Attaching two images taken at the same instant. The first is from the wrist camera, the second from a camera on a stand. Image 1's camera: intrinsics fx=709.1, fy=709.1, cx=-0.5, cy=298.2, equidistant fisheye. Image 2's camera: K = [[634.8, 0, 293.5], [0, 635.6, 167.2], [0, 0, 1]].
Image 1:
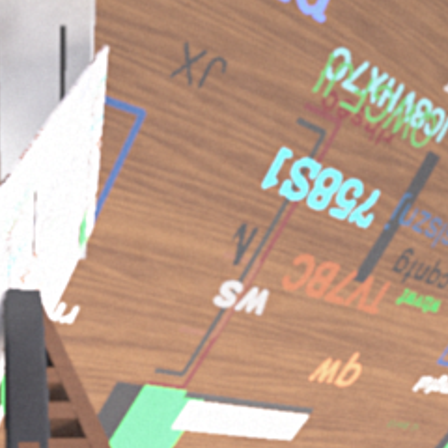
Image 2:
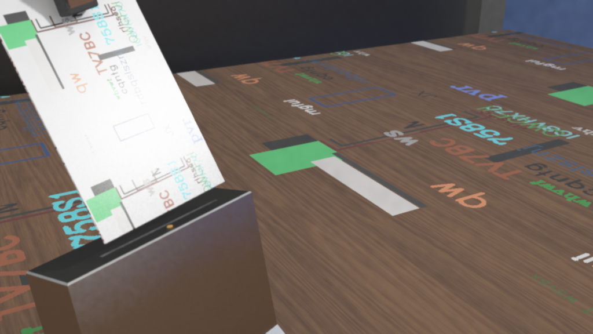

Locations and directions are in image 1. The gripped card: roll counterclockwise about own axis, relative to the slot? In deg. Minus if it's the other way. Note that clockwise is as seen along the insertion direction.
-2
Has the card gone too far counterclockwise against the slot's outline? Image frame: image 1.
No
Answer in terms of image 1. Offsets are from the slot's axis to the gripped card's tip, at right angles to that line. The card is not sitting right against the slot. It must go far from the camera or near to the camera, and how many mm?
Near to the camera, by 5 mm.
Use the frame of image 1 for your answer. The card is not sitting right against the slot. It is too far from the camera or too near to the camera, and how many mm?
Too far from the camera, by 5 mm.
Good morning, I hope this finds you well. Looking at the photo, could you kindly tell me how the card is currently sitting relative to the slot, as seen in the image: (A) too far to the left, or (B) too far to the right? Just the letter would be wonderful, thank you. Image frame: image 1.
B
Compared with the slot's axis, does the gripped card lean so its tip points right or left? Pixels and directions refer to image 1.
right
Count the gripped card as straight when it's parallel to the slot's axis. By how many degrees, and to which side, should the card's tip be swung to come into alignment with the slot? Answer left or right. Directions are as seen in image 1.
20 degrees, left
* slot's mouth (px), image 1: (62, 121)
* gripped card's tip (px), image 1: (98, 141)
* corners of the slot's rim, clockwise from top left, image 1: (60, 28), (66, 28), (63, 206), (57, 206)
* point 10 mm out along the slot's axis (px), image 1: (65, 136)
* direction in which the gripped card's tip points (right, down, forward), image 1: [0.34, -0.59, 0.73]
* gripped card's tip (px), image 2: (169, 210)
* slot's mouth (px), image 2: (163, 225)
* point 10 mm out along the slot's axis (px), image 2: (157, 200)
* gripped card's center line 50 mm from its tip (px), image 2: (104, 80)
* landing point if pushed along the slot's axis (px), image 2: (174, 231)
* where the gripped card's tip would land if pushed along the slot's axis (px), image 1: (94, 130)
